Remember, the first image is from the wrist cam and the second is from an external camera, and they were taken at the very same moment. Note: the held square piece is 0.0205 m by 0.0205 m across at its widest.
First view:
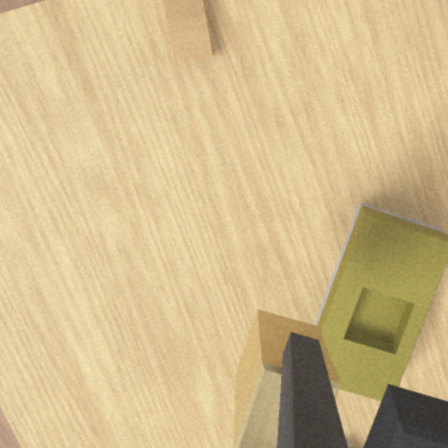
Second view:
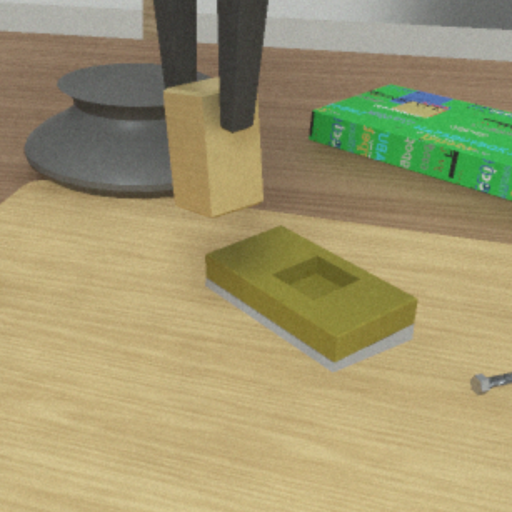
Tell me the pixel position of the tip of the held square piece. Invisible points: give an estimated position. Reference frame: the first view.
[277, 348]
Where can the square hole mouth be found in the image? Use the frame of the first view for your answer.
[379, 321]
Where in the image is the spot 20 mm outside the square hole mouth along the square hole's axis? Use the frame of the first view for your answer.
[389, 349]
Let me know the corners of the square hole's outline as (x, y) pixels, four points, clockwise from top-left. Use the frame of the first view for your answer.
[362, 287], [415, 303], [395, 354], [343, 338]
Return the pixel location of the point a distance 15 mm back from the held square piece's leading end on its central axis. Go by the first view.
[281, 371]
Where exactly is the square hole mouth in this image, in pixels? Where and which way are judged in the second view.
[315, 277]
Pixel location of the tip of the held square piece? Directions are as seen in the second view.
[218, 205]
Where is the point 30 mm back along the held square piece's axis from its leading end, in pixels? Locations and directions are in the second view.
[211, 111]
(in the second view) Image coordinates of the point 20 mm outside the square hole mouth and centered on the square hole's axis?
[319, 229]
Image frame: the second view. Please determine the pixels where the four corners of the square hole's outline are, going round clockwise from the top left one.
[271, 274], [317, 255], [360, 279], [313, 300]
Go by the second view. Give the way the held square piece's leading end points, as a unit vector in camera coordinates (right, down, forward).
[0.11, 0.89, 0.45]
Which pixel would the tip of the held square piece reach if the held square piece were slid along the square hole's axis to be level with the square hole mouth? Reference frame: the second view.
[220, 315]
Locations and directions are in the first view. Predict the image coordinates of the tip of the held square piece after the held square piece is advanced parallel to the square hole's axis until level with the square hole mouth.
[279, 286]
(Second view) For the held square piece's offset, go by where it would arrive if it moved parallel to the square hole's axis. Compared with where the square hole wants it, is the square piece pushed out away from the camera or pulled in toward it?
Pulled in
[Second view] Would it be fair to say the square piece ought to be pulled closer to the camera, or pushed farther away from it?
pushed
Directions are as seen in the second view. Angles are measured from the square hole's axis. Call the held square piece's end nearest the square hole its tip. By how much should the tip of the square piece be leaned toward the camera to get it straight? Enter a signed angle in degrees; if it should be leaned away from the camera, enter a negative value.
-9°
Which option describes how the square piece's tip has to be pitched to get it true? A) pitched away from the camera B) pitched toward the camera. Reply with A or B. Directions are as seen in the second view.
A
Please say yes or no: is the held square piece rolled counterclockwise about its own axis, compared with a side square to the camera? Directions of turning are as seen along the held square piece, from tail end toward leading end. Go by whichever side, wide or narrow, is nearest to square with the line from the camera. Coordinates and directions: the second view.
Yes
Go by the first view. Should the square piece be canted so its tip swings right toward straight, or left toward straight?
Right
